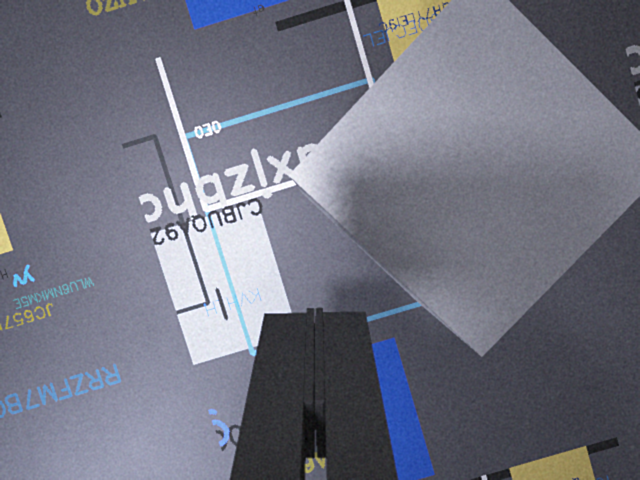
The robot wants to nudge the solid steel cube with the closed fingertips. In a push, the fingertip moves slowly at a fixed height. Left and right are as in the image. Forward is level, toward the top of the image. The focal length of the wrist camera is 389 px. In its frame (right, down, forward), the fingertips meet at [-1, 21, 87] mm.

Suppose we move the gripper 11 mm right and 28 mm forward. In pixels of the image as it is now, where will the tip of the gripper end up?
[364, 205]

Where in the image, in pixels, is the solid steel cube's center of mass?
[438, 181]

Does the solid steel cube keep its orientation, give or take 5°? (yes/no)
no
